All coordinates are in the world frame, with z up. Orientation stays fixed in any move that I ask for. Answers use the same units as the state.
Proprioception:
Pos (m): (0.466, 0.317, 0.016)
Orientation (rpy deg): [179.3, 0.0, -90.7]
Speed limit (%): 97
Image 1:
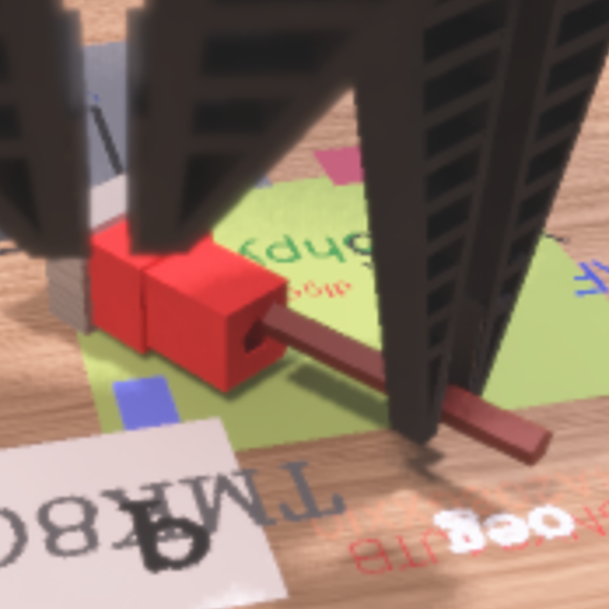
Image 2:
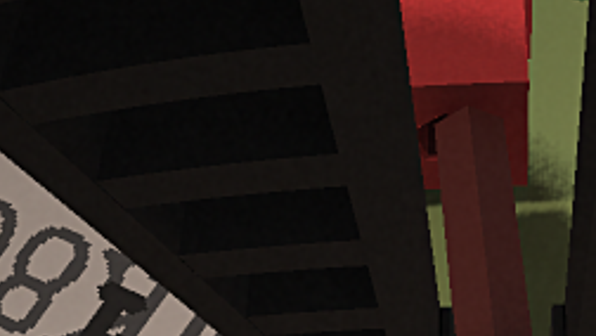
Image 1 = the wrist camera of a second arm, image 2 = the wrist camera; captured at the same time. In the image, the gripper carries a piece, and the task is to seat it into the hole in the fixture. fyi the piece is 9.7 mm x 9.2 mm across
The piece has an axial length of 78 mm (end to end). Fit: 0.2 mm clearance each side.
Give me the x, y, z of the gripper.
(0.466, 0.317, 0.016)
